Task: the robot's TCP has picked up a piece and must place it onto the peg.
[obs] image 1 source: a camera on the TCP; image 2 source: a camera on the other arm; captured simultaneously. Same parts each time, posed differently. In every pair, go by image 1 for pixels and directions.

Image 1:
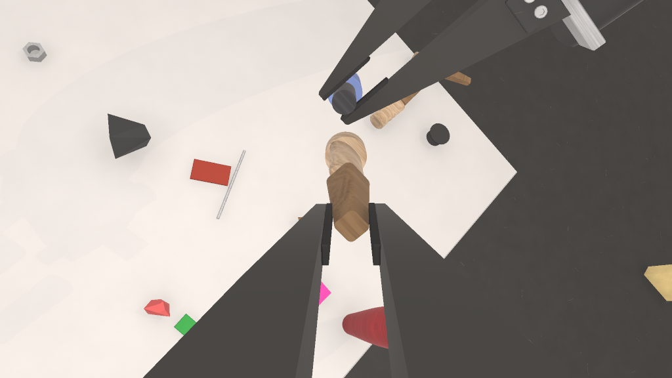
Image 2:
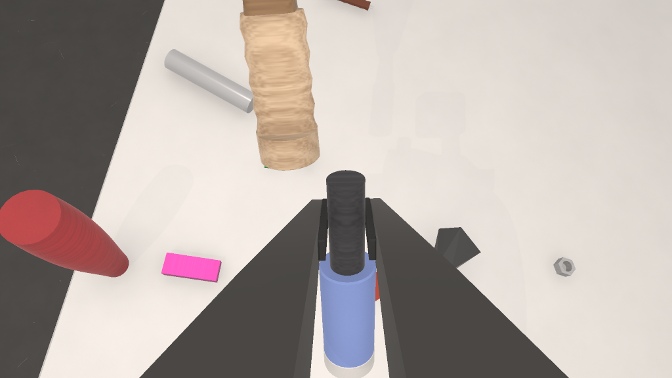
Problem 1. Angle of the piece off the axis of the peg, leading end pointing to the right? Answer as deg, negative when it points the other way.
-1.8
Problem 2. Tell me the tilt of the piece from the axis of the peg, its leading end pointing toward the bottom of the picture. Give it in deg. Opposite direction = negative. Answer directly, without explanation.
-1.0
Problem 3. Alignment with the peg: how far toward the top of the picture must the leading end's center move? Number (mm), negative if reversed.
+24.3
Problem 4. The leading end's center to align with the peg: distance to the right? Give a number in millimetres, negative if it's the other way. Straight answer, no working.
-0.8
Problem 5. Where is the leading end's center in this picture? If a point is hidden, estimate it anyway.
(345, 151)
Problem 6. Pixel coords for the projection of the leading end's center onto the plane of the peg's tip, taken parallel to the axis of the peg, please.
(345, 150)
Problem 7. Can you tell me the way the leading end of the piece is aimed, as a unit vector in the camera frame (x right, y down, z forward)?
[0.00, -0.36, 0.93]
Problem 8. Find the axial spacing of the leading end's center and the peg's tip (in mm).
0.5 mm

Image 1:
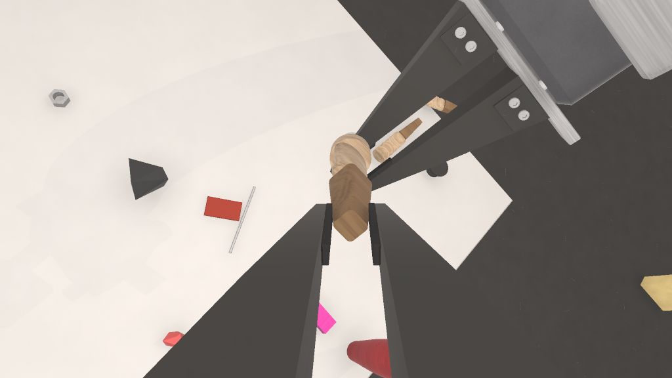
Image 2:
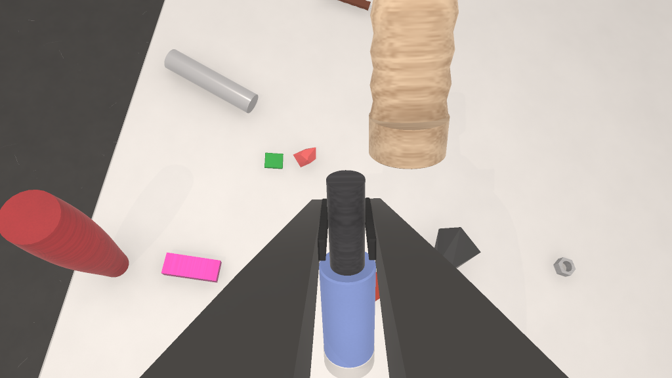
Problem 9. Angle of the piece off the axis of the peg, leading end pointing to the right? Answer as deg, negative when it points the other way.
+0.1
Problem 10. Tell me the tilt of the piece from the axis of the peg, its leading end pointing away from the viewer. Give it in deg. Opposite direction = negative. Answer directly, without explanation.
-0.4
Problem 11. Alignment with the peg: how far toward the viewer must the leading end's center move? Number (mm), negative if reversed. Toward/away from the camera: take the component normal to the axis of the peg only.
-20.5
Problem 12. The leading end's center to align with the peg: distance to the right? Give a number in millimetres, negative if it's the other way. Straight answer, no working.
+1.1
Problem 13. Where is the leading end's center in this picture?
(350, 153)
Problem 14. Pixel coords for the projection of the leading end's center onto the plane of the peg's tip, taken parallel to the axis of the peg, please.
(350, 146)
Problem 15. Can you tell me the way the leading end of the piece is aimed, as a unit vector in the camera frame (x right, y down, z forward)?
[0.03, -0.35, 0.94]
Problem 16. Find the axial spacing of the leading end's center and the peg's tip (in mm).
14.5 mm

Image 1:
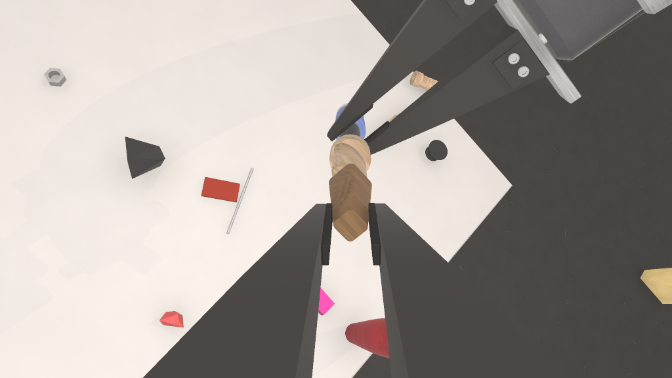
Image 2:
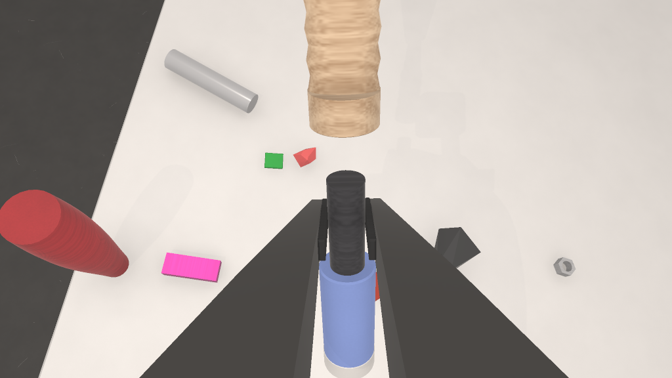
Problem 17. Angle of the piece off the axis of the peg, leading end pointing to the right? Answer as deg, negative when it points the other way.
0.0
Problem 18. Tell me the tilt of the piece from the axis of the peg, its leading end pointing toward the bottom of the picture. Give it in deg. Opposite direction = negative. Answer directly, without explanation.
0.0
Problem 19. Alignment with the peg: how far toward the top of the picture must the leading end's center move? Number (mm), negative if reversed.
0.0
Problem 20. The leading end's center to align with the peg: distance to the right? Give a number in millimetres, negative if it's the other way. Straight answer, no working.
0.0
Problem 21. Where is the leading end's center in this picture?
(350, 153)
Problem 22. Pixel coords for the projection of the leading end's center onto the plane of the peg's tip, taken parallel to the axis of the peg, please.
(350, 145)
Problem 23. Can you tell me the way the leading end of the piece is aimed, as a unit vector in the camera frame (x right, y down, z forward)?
[0.03, -0.34, 0.94]
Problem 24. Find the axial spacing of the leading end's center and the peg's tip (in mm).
17.9 mm
